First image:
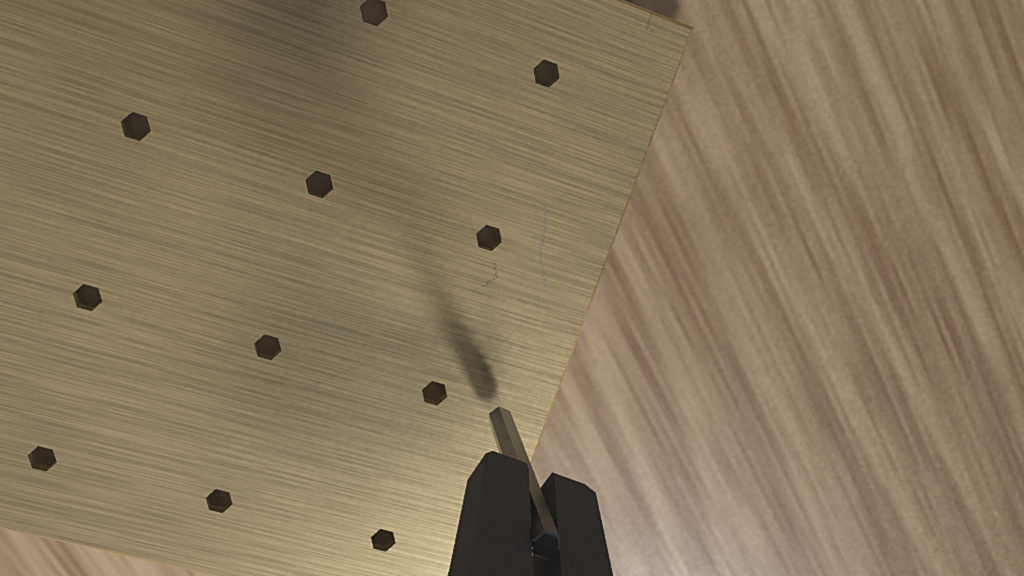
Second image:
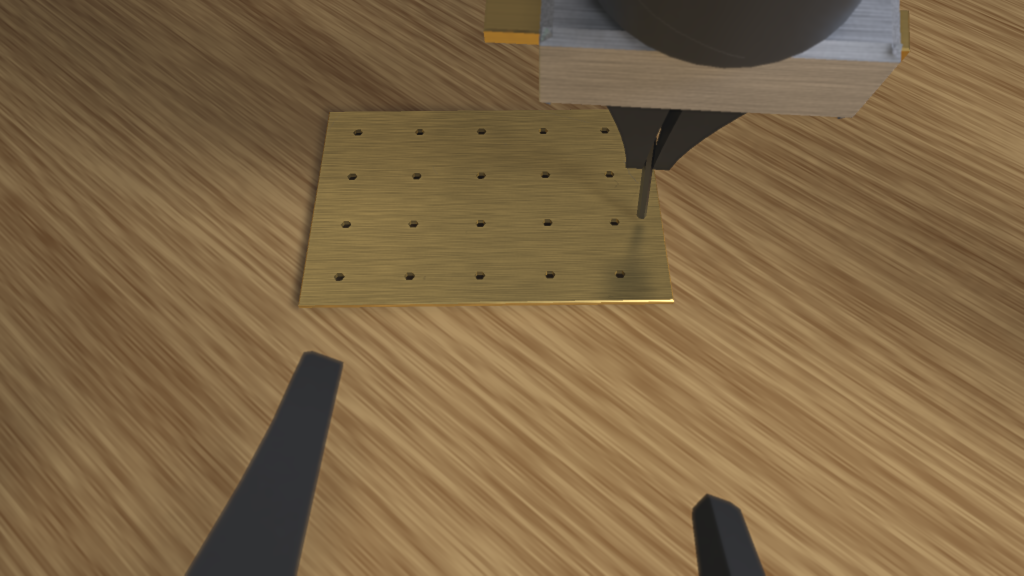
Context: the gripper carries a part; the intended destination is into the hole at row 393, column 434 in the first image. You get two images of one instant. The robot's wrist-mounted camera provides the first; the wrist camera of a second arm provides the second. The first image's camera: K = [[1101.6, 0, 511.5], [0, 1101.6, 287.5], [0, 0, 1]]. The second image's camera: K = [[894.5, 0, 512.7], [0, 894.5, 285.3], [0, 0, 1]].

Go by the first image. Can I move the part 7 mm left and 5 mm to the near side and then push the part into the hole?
Not yet. Twist the part 5 degrees counterclockwise, as seen from its tail end. Then make that move, and push it straight in.
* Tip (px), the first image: (499, 417)
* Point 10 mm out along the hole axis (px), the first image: (442, 420)
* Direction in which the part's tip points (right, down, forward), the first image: [-0.14, -0.25, 0.96]
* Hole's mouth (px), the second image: (614, 221)
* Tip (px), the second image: (641, 215)
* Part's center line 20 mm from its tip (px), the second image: (646, 174)
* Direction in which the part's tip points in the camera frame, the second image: [0.03, 0.59, 0.80]
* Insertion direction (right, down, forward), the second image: [0.00, 0.60, 0.80]
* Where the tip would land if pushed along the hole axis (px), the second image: (640, 221)
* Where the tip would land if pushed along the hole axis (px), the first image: (496, 409)
